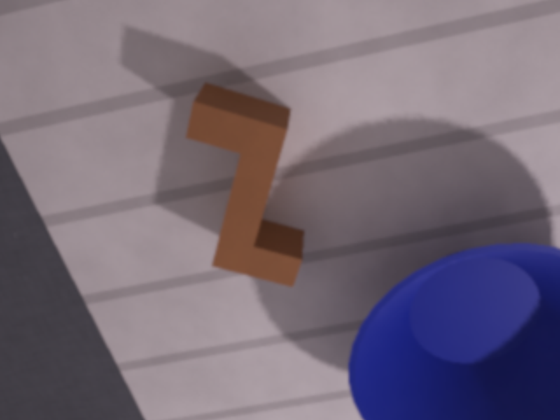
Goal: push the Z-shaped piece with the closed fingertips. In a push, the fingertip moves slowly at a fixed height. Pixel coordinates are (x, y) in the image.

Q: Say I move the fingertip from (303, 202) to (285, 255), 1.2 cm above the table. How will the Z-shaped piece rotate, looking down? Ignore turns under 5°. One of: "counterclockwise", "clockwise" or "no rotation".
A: clockwise
